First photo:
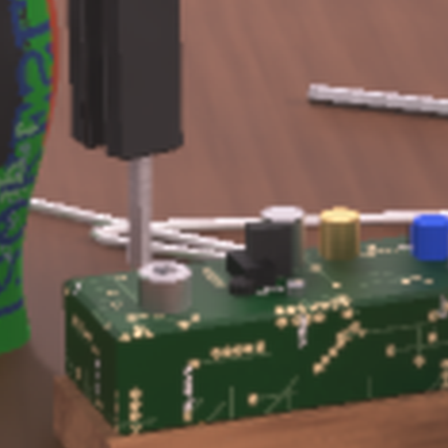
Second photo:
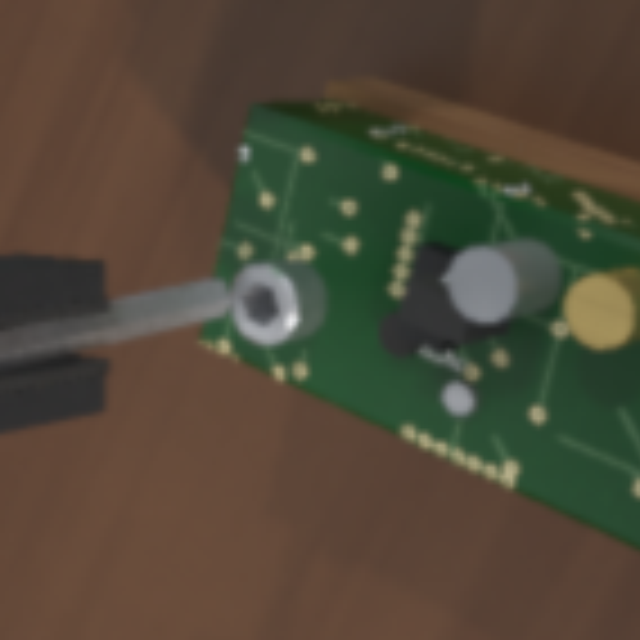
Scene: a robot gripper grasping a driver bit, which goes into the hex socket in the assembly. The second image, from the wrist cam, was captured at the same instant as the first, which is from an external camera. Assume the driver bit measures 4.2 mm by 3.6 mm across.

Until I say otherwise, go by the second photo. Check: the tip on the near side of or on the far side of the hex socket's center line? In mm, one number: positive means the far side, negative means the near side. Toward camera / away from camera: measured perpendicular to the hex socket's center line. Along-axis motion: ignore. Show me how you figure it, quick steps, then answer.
The second photo: tip at (217, 296), hex socket at (260, 304)
The first photo: tip at (140, 262), hex socket at (164, 270)
Let g be the gap along the axis, d the offset away from the second photo's camera, and s the offset downward in the second photo
s ≈ -1.6 mm
In the second photo it looks 4.2 mm out along the axis: 0.59 g + 0.8 d + 0.01 s = 4.2
In the first photo it looks 1.2 mm out along the axis: 0.94 g - 0.25 d - 0.23 s = 1.2
Solving: g = 1.9 mm, d = 3.9 mm
Answer: 3.9

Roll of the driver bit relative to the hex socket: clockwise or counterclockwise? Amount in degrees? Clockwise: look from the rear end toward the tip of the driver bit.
Hard to tell from this view: somewhere between 1° counterclockwise and 34° counterclockwise. A closer look or another angle would help.

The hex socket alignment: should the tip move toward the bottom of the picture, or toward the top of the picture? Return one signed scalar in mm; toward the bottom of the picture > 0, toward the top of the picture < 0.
1.6

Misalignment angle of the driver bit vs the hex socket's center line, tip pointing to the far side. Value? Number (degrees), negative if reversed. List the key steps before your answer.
Tip at (217, 296)
30 mm back along its center line: (15, 344)
If it were straight, that would be at (18, 332)
The difference has a component of 5.2 px to the far side
At about 7.83 px/mm, that's 5.2 / 7.83 = 0.7 mm
Its rear end leans asin(0.7 / 30) = 1° that way, so its tip points to the near side
Answer: -1
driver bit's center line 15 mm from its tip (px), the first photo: (139, 173)
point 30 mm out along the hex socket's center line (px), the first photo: (161, 88)
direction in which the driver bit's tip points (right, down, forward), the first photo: [-0.01, 0.90, 0.44]
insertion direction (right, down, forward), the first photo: [0.00, 0.91, 0.41]
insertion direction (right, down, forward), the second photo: [0.69, -0.01, 0.73]
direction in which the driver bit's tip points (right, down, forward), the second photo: [0.70, -0.05, 0.72]
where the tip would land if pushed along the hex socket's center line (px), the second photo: (228, 294)
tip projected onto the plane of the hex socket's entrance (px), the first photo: (140, 274)

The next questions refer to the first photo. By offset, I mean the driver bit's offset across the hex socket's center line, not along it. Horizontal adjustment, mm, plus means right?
3.8 mm

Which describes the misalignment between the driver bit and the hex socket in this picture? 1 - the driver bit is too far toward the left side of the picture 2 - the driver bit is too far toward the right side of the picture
1

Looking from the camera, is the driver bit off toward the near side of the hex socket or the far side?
Near side

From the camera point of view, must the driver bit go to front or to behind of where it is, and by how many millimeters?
To behind, 1.7 mm
